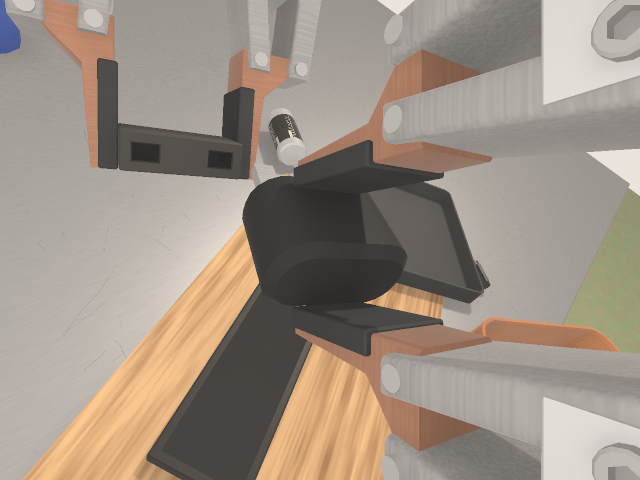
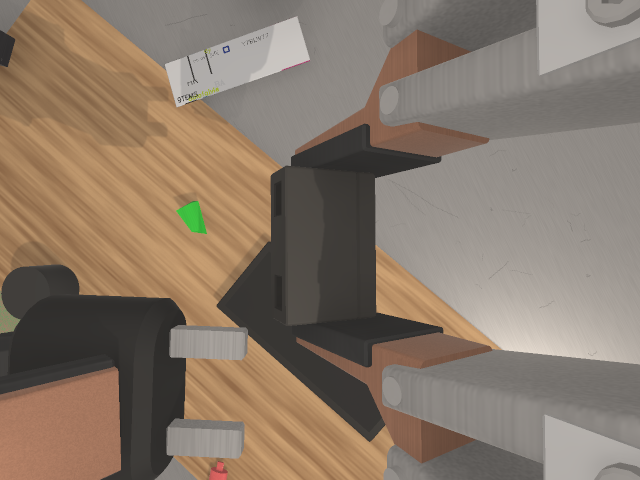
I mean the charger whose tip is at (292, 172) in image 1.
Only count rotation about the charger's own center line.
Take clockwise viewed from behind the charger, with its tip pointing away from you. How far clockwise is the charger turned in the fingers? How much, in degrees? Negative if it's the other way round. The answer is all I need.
+2
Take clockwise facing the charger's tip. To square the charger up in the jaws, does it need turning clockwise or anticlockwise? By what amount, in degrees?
Clockwise, 2 degrees
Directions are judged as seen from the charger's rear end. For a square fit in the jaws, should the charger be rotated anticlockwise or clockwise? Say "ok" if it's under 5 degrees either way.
ok
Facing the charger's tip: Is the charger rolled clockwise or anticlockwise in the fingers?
Anticlockwise
